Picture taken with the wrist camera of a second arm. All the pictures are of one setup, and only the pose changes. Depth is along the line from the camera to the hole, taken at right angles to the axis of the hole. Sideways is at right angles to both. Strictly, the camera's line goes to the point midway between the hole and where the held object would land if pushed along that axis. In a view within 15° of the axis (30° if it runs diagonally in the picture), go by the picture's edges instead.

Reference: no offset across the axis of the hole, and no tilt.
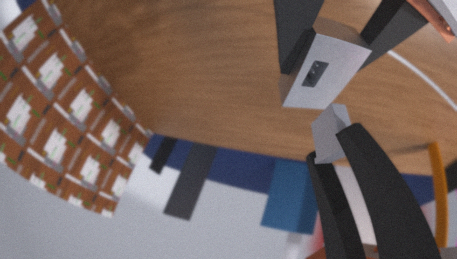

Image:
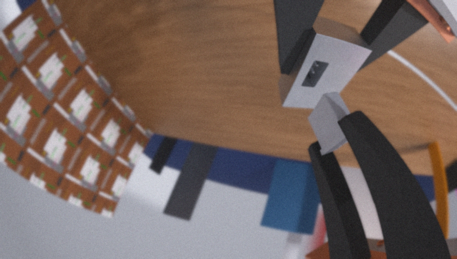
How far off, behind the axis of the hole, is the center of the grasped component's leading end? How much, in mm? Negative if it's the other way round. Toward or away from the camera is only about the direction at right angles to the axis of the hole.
-1.8

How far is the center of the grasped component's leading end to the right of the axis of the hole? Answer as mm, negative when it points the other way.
-1.0

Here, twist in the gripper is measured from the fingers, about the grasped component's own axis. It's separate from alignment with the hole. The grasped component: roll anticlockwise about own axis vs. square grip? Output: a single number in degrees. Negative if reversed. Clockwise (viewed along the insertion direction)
3

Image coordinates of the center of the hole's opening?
[314, 75]

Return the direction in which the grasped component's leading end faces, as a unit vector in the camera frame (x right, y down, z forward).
[-0.24, -0.87, 0.44]

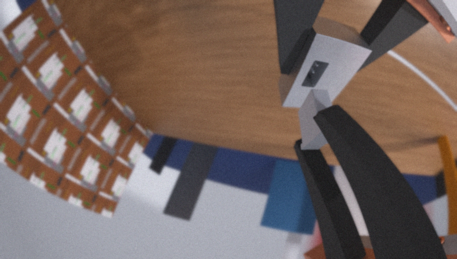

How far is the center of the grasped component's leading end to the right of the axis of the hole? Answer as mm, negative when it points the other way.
-4.2

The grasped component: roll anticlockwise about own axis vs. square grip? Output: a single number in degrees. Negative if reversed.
0

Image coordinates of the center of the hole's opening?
[314, 75]

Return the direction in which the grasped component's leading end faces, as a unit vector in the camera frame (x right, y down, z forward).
[0.04, -0.92, 0.39]

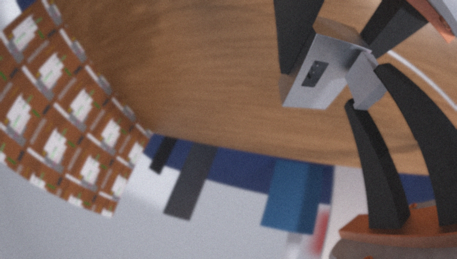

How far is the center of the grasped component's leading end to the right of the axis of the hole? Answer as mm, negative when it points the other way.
19.3

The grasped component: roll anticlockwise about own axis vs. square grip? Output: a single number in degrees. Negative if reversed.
0

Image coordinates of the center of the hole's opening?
[314, 75]

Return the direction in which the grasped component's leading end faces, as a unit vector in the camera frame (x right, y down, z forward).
[0.02, -0.91, 0.42]

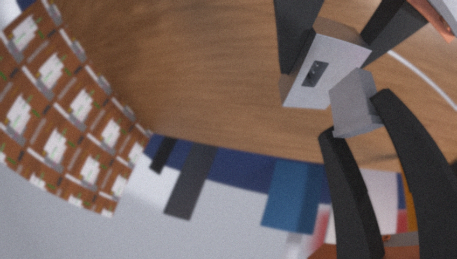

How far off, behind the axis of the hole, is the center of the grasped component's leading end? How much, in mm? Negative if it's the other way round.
-10.9

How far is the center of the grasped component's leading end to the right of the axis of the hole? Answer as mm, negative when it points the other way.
10.9

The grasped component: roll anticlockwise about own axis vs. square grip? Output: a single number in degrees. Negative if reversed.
11

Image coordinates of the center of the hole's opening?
[314, 75]

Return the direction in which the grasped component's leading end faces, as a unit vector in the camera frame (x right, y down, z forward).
[0.02, -0.97, 0.23]

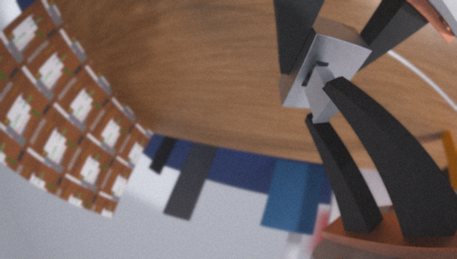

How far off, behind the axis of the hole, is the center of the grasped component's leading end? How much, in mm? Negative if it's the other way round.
0.0

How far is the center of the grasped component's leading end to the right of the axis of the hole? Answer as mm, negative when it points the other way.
0.1

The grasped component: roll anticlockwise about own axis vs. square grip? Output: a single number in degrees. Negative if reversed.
0

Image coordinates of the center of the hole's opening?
[314, 75]

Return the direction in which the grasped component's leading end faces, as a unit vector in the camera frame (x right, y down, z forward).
[-0.07, -0.90, 0.43]

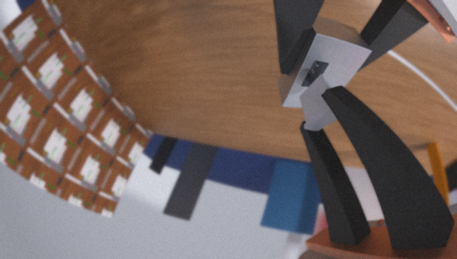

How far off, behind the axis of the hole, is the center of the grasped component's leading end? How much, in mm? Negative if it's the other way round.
2.4

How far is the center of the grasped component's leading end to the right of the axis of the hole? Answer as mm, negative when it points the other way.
-1.5

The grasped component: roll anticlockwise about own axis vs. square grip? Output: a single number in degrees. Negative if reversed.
-16

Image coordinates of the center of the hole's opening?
[314, 75]

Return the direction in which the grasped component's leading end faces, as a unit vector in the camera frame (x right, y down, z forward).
[0.01, -0.89, 0.46]

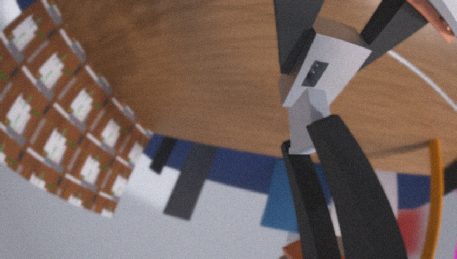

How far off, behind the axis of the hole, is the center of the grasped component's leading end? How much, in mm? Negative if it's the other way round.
-10.7

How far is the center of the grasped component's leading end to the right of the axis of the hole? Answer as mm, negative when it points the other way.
-6.0

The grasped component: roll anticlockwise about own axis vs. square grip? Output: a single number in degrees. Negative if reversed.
0

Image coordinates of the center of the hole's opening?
[314, 75]

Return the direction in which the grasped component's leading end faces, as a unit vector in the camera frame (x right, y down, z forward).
[0.04, -0.96, 0.28]
